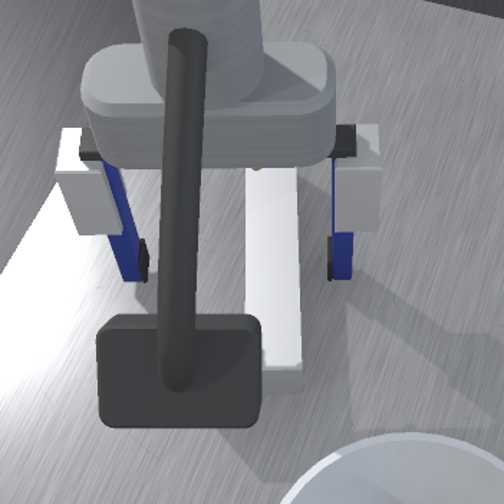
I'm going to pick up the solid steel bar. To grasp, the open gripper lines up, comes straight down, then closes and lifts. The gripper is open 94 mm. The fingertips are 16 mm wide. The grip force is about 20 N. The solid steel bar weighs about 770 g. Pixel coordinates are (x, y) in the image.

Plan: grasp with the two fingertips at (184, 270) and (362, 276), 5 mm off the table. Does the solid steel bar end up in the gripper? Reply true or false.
true
